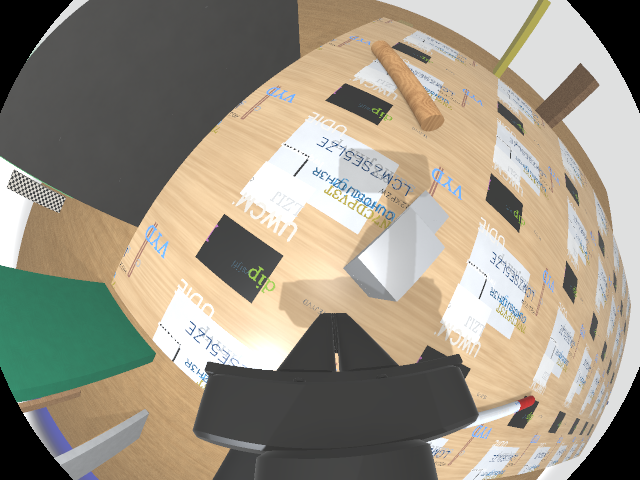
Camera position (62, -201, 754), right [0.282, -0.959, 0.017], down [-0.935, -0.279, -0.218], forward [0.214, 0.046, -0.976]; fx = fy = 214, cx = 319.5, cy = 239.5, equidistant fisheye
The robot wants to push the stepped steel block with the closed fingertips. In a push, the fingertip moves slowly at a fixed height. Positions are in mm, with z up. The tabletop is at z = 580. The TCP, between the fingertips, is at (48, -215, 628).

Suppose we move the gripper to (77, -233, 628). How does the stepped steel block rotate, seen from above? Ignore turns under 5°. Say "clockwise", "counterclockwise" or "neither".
neither

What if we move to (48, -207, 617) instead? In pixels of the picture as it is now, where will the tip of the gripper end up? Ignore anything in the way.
(320, 309)

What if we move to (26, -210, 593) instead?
(314, 335)
